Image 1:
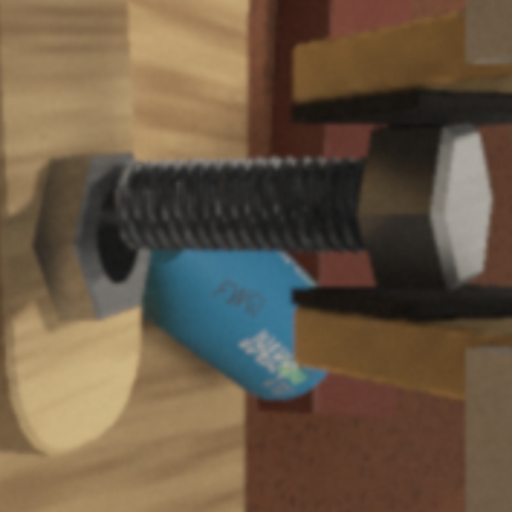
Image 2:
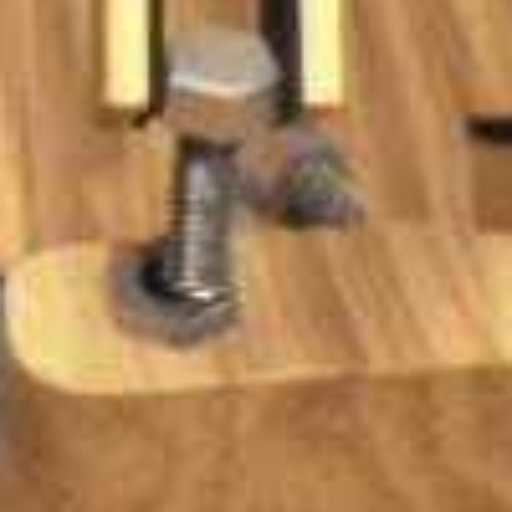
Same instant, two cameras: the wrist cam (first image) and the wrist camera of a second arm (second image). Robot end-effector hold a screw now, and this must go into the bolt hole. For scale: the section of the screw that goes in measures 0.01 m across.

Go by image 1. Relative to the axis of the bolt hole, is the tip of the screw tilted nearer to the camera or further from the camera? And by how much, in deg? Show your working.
If it were straight, the screw would be seen about 65° from end-on
It's seen about 62° from end-on
Its rear end leans 65 - 62 = 3° nearer to the camera, so its tip points further from the camera
Answer: further, 3°
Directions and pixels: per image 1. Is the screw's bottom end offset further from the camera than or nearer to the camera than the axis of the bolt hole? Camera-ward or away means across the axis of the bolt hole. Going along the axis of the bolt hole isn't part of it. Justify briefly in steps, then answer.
Image 1: tip at [135, 205], bolt hole at [118, 234]
Image 2: tip at [197, 276], bolt hole at [173, 277]
Let g be the gap along the axis, d the offset away from image 1's camera, and s the offset downward in image 1
s ≈ -3.2 mm
In image 1 it looks 1.8 mm out along the axis: 0.9 g + 0.44 d = 1.8
In image 2 it looks 0.4 mm out along the axis: 0.76 g - 0.64 d - 0.1 s = 0.4
Solving: g = 1.3 mm, d = 1.4 mm
Answer: further
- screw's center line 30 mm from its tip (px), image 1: [402, 205]
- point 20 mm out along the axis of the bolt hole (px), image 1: [295, 236]
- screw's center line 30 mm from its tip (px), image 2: [214, 97]
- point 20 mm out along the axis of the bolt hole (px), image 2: [184, 165]
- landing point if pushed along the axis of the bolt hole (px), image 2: [196, 284]
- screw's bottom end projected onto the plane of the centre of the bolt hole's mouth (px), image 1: [124, 205]
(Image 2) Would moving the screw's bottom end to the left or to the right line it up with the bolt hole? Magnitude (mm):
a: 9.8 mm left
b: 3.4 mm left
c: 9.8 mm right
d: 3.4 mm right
b
